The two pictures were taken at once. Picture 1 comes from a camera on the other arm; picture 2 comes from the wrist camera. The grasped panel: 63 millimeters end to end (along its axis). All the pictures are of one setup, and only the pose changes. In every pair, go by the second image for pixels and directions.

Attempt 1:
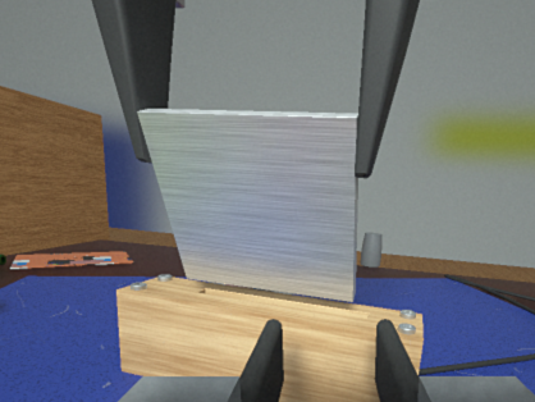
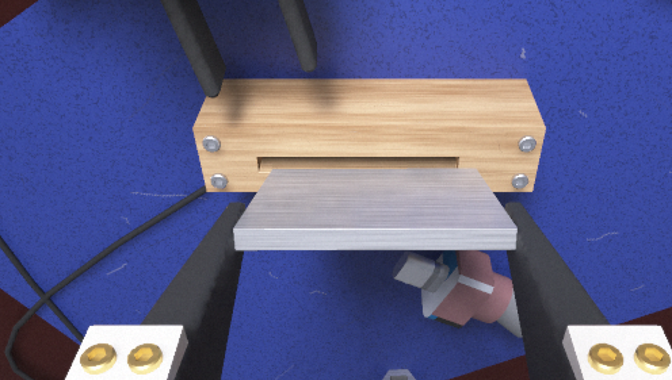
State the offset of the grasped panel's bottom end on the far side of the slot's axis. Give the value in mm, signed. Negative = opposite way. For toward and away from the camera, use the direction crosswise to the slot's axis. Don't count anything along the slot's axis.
1
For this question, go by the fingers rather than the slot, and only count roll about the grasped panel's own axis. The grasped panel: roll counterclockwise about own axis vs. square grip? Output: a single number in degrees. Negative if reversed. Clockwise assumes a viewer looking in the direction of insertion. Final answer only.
0
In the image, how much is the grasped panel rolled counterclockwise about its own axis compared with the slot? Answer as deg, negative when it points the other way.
0
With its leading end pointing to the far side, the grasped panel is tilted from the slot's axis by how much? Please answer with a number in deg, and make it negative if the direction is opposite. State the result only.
21
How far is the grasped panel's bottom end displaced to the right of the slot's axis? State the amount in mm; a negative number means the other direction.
6
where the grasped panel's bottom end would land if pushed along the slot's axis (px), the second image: (374, 167)
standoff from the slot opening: 6 mm

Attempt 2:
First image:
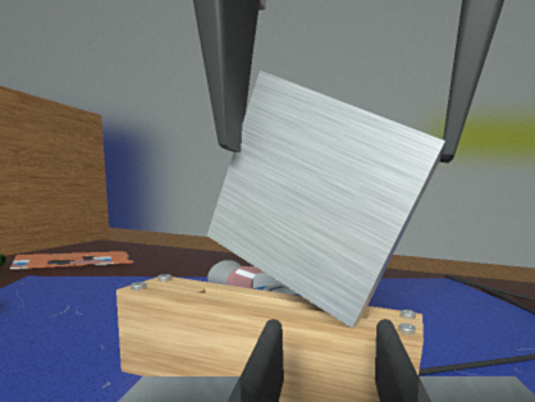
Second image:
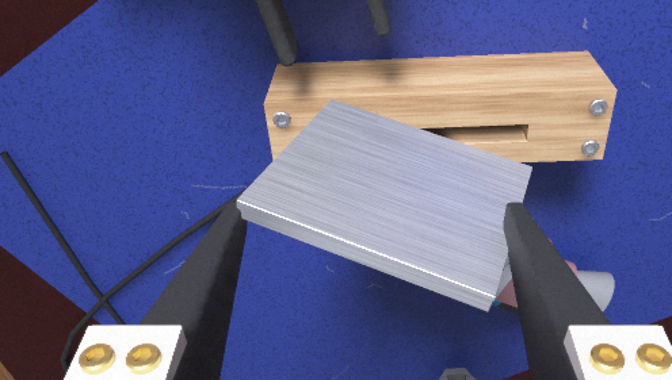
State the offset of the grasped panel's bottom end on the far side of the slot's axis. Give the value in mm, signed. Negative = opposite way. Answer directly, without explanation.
-5
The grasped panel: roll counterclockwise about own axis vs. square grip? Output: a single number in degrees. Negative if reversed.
-10
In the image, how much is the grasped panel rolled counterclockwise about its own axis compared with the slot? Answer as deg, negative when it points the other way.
-13
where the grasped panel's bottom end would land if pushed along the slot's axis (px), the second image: (425, 122)
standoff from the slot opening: 12 mm

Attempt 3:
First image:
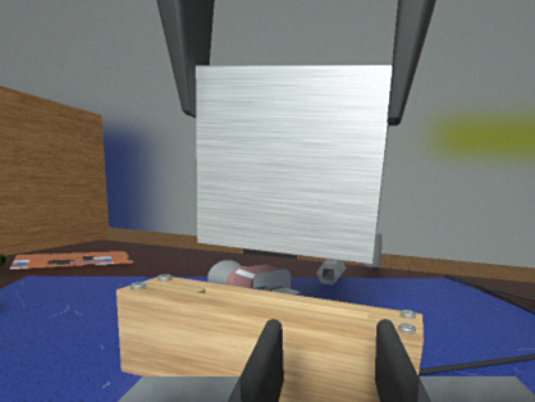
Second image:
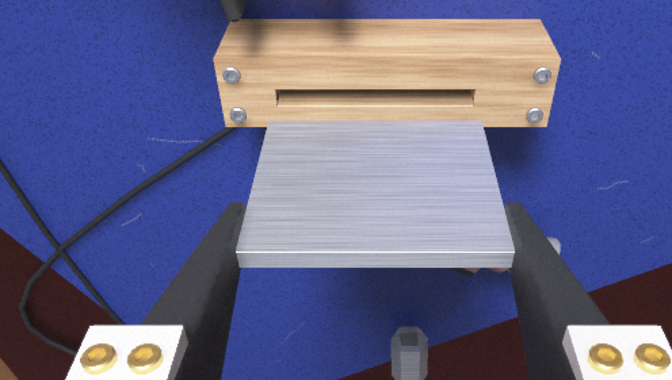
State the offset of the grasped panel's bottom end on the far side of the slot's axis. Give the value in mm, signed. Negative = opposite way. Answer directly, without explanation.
0
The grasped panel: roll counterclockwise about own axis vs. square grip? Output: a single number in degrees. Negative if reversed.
0
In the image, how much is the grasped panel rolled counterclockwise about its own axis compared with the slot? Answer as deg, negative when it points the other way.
0
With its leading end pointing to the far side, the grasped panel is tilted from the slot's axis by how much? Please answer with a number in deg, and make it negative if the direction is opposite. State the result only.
0
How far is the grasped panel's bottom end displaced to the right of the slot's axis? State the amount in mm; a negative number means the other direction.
0
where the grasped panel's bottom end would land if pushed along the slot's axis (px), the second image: (375, 98)
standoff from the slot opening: 20 mm

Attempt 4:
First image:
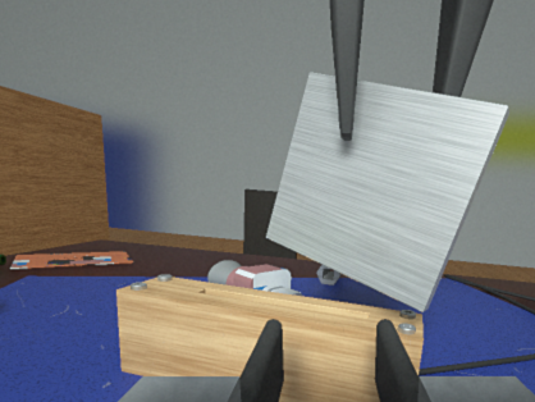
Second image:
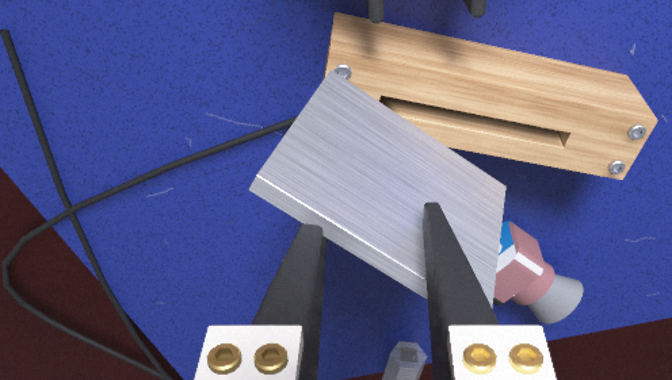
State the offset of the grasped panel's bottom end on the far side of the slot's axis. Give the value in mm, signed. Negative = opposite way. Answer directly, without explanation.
-9
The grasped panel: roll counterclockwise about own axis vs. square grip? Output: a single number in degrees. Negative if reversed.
-31
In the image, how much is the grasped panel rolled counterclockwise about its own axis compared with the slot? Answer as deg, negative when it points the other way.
-18
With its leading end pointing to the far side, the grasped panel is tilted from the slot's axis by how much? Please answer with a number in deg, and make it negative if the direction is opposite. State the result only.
5
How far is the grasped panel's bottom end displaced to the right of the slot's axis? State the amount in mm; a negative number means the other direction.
-20
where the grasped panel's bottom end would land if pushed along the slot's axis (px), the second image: (414, 111)
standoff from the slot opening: 16 mm

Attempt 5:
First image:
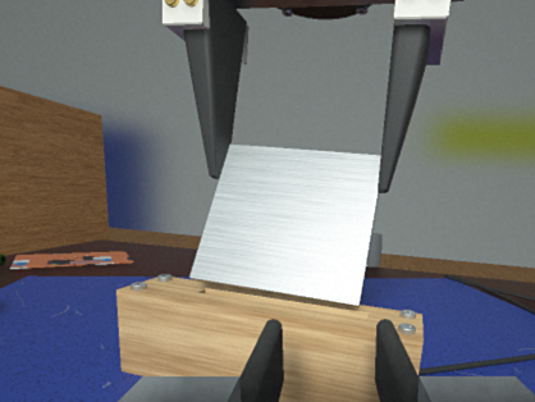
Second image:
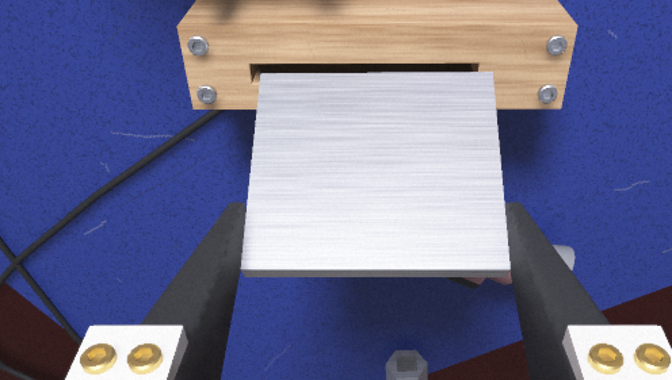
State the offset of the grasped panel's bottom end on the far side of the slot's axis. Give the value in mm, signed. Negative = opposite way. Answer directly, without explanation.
0
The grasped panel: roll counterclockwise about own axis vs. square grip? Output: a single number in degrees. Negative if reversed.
1
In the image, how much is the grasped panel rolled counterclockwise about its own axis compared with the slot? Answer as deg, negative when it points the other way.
1
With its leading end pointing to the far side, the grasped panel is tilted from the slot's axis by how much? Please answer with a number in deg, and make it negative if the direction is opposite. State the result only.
-28
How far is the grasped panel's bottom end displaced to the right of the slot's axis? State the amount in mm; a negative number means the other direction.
4
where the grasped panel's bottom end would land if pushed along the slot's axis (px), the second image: (376, 73)
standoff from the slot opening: 4 mm

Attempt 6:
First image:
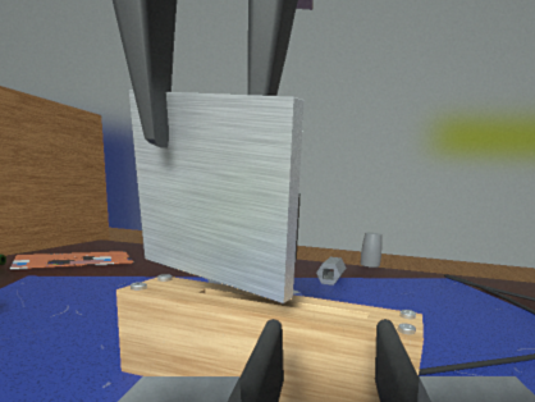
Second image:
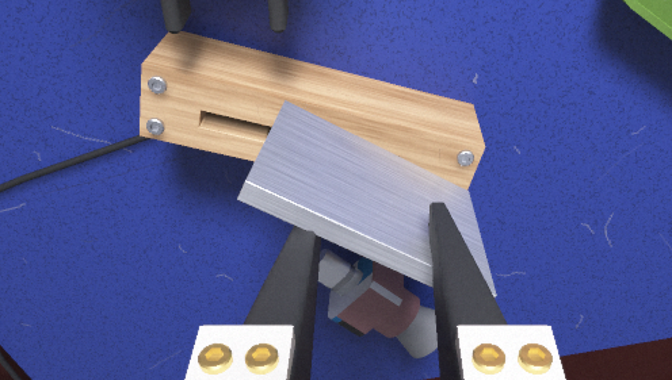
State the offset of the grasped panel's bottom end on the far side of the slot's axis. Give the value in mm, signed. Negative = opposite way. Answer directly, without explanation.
-4
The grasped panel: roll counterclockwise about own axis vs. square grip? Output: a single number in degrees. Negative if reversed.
-27
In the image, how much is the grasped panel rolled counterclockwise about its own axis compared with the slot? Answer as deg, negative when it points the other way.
-13
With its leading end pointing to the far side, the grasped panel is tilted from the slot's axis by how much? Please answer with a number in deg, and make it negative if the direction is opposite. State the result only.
7
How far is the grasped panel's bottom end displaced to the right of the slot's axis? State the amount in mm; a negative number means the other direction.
26
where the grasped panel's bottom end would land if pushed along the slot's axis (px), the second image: (376, 142)
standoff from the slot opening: 9 mm
